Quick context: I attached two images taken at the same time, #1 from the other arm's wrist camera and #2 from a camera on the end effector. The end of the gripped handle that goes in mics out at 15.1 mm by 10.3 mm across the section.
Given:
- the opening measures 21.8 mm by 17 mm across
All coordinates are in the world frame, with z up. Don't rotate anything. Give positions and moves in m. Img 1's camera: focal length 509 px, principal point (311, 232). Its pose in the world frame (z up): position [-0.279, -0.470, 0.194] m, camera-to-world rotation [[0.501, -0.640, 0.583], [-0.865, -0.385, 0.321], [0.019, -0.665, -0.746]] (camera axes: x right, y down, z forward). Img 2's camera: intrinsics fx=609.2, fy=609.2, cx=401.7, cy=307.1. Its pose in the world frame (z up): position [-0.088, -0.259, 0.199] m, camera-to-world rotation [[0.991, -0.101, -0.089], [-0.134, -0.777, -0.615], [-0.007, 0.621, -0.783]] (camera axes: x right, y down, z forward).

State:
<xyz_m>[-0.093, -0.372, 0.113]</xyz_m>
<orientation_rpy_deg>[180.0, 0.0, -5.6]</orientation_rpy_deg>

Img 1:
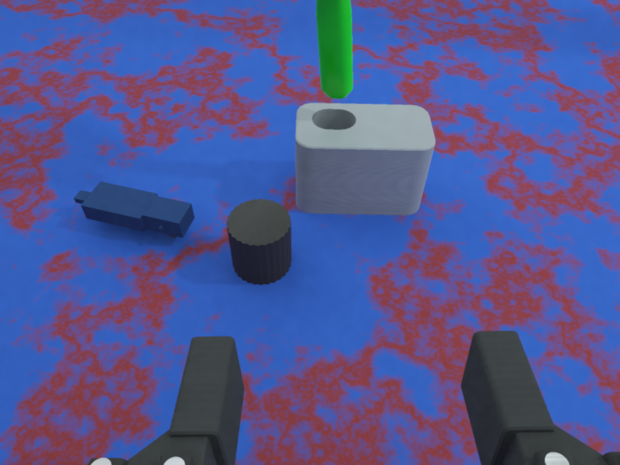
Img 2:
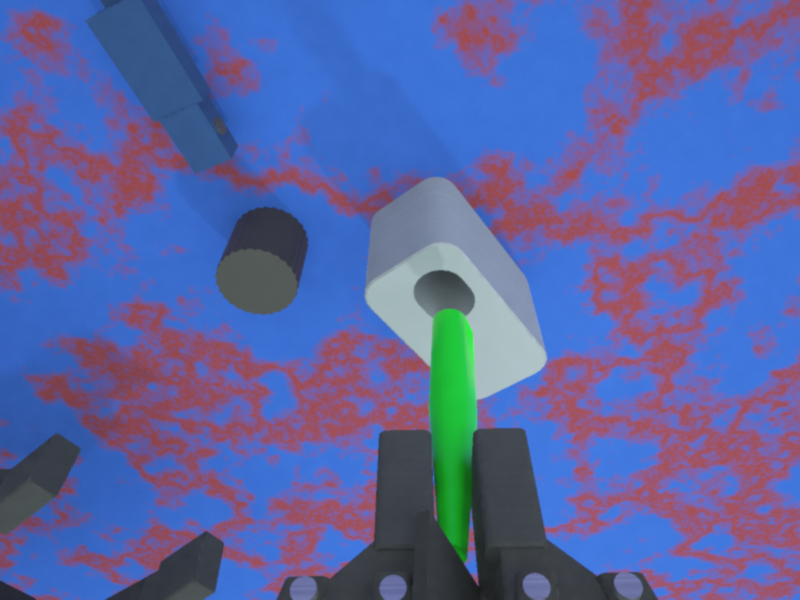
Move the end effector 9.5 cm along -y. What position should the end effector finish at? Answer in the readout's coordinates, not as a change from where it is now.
[-0.093, -0.467, 0.113]
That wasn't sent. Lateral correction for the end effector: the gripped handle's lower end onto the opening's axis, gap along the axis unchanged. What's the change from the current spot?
[-0.002, 0.000, 0.000]
